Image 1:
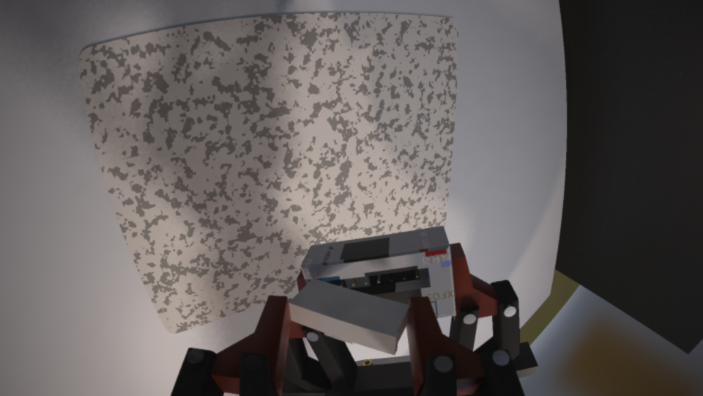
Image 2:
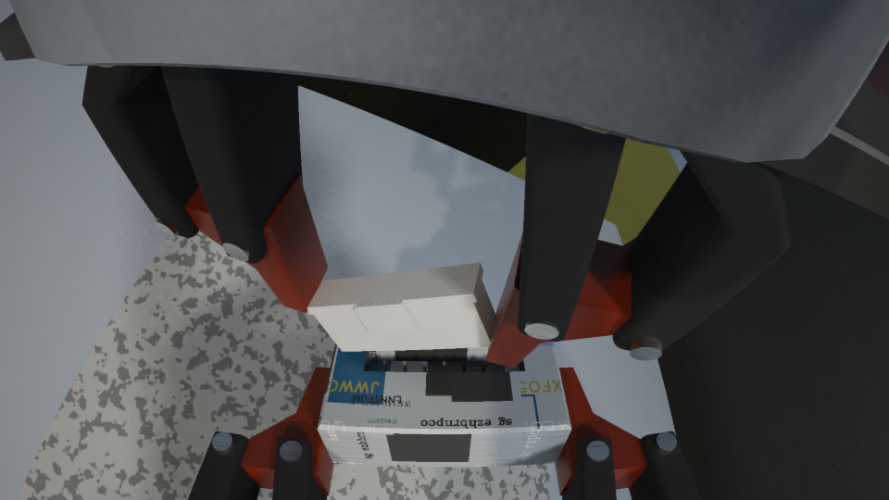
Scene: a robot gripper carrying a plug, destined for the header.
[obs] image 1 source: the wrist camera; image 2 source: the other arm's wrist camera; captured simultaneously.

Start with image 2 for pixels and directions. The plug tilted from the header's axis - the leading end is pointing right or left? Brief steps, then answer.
Leading end at [415, 337]
10 mm back along its center line: [395, 303]
If it were straight, that would be at [413, 300]
The difference has a component of 18.3 px left
At about 5.5 px/mm, that's 18.3 / 5.5 = 3.3 mm
Its tail end leans asin(3.3 / 10) = 19° that way, so its leading end points right
So: right
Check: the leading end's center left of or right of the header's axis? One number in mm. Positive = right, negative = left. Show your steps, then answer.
Leading end at [415, 337], header at [444, 358]
Gap along the axis ≈ 6.9 mm
Pushed straight in, it lands at [417, 359]
Its miss has a component of 27.2 px left
Scale that way ≈ 4.82 px/mm
Offset = 27.2 / 4.82 = 5.6 mm
So: -5.6
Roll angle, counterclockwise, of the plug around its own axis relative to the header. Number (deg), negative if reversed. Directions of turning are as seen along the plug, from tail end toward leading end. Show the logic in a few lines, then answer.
Across its leading end, its midline runs from [348, 339] to [495, 332]
Matched to the header, that would run from [344, 352] to [495, 318]
So it's rolled about 12° clockwise
So: -12
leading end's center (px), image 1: [359, 299]
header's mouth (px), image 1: [378, 284]
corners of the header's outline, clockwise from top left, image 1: [326, 281], [428, 267], [430, 287], [331, 299]
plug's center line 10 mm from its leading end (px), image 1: [344, 319]
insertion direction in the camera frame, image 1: [0.12, -0.32, 0.94]
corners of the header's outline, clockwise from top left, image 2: [367, 344], [521, 344], [525, 371], [363, 371]
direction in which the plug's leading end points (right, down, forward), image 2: [0.33, 0.74, 0.58]
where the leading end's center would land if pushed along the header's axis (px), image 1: [361, 287]
